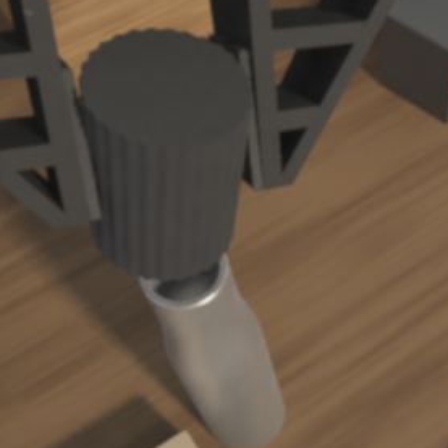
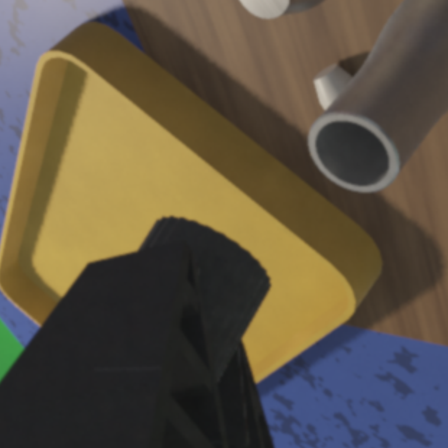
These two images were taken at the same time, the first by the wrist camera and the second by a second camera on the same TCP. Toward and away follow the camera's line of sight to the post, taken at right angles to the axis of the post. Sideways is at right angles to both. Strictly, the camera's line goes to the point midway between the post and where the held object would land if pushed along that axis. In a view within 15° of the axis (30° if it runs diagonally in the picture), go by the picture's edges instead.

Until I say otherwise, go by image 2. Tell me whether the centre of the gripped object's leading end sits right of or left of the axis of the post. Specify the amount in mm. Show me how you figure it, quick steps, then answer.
Leading end at (211,256), post at (351,154)
Gap along the axis ≈ 30.7 mm
Pushed straight on, it lands at (305,145)
Its miss has a component of 40.5 px left
Scale that way ≈ 5.72 px/mm
Offset = 40.5 / 5.72 = 7.1 mm
Final answer: Left, 7.1 mm
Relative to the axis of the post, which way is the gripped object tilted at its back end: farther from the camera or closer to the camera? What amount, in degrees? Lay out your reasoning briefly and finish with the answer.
If it were straight, the gripped object would be seen about 58° from end-on
It's seen about 69° from end-on
Its back end leans 69 - 58 = 11° farther from the camera, so its leading end points closer to the camera
Final answer: Farther, 11°
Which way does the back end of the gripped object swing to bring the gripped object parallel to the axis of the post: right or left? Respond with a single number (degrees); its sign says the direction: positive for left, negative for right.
8
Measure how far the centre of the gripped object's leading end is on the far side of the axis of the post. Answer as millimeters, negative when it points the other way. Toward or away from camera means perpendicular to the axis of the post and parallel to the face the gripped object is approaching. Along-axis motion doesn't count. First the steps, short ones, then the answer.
Image 2: leading end at (211,256), post at (351,154)
Image 1: leading end at (164,224), post at (183,269)
Let g be the gap along the axis, d the offset away from image 2's camera, and s the offset to the right in image 2
s ≈ -7.1 mm
In image 2 it looks 25.5 mm out along the axis: 0.72 g + 0.7 d + 0.02 s = 25.5
In image 1 it looks 7.7 mm out along the axis: 0.5 g - 0.51 d + 0.7 s = 7.7
Solving: g = 30.6 mm, d = 5.2 mm
Final answer: 5.2
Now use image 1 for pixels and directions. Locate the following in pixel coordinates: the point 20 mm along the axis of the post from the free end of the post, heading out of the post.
(160,216)
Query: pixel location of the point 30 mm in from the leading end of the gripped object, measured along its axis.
(168,89)
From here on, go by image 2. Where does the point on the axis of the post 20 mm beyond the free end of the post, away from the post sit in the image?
(292,227)
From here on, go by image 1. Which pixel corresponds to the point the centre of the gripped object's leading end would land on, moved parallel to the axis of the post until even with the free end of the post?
(199,306)
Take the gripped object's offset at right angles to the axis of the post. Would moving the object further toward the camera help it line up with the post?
No
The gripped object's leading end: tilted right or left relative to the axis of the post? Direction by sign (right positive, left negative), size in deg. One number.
-14
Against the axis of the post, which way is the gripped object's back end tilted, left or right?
Right
